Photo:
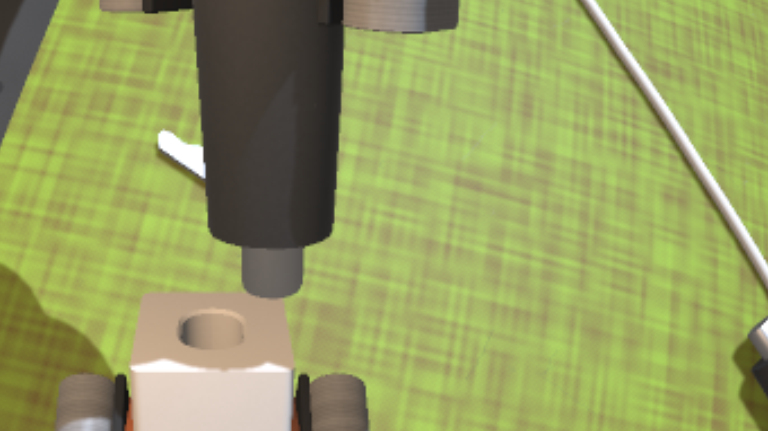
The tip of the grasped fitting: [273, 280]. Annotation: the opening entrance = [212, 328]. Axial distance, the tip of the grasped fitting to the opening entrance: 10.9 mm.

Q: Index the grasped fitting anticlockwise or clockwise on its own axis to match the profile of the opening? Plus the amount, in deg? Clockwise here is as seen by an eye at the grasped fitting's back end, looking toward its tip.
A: anticlockwise, 8.5 deg

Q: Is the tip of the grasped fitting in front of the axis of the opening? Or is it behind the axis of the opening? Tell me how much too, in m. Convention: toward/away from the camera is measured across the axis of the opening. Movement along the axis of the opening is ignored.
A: in front, 0.0067 m

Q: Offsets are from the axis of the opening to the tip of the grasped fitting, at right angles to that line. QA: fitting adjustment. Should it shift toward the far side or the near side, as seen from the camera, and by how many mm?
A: Far side, 6.7 mm

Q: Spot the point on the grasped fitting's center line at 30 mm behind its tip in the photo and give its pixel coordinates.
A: [273, 65]

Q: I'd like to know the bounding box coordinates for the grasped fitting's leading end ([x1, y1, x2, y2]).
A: [243, 263, 302, 298]

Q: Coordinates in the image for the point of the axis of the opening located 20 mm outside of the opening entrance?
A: [212, 202]

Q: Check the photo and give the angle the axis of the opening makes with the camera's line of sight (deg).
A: 63.5 deg

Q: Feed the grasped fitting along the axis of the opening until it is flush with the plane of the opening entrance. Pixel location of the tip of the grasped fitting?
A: [270, 350]
